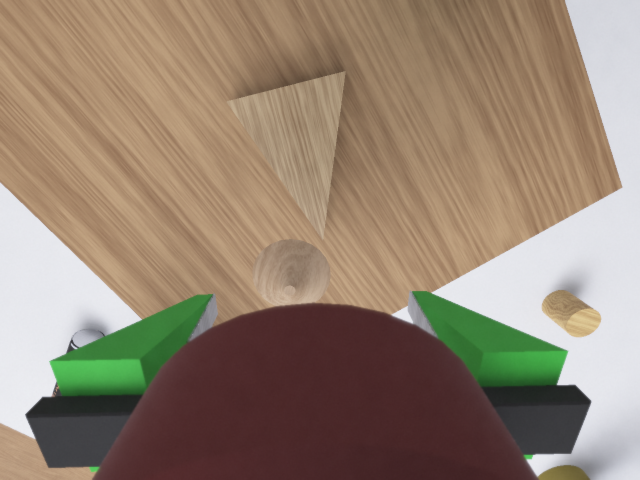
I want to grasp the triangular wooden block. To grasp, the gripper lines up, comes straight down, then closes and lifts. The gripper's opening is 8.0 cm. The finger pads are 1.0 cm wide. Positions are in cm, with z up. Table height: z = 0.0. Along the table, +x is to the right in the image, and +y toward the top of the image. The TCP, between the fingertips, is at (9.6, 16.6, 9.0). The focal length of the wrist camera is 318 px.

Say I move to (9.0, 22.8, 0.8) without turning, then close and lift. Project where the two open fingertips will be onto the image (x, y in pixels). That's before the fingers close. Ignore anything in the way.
(233, 136) and (369, 136)

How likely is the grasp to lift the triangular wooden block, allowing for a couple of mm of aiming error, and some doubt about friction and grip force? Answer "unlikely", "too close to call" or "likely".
likely

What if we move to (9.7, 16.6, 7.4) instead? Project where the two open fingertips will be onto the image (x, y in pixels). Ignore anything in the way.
(229, 284) and (401, 281)

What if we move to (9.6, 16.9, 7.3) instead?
(226, 277) and (398, 274)
